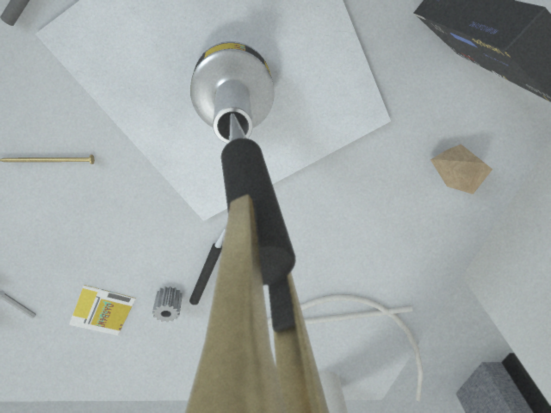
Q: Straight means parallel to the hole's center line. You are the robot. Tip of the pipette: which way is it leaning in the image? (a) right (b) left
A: b
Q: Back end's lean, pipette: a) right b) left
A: a
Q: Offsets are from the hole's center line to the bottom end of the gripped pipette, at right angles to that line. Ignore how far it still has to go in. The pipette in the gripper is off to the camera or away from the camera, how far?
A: To the camera, 6 mm.
